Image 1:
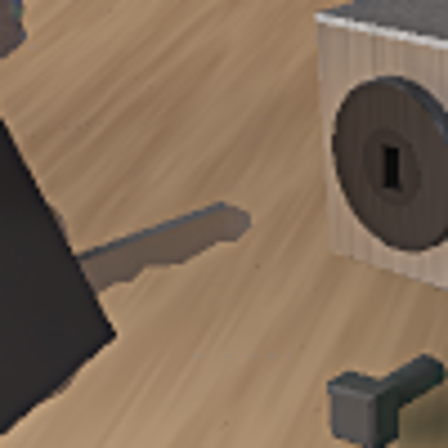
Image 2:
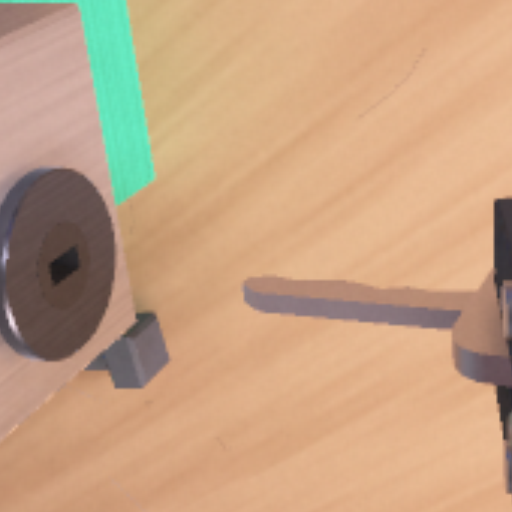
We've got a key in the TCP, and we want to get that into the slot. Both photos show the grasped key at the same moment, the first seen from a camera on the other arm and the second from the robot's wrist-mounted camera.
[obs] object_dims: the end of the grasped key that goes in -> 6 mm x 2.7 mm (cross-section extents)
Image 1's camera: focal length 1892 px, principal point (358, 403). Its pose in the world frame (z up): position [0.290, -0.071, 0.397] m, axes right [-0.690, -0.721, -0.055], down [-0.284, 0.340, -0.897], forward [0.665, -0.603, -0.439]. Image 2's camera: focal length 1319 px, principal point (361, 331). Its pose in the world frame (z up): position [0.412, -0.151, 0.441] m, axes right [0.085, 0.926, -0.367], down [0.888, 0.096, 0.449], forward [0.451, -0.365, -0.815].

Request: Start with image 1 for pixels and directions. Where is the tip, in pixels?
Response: (245, 218)
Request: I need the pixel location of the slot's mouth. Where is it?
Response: (391, 167)
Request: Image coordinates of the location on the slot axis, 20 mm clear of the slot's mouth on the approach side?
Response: (290, 205)
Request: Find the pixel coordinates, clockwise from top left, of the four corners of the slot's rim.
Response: (382, 143), (398, 148), (400, 191), (384, 187)
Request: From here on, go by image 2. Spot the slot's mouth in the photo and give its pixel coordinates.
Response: (64, 265)
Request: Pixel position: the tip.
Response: (246, 290)
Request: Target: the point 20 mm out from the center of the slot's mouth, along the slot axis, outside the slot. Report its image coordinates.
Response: (194, 277)
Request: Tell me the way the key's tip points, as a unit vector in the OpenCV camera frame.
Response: [-0.93, -0.09, 0.37]
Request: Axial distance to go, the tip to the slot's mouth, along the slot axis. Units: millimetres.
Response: 27.5 mm
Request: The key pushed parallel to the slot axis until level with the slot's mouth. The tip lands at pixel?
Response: (65, 272)
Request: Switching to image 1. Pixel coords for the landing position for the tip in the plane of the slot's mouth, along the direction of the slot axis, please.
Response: (386, 165)
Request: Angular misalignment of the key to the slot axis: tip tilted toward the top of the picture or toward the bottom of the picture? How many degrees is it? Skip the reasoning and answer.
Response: 0 degrees
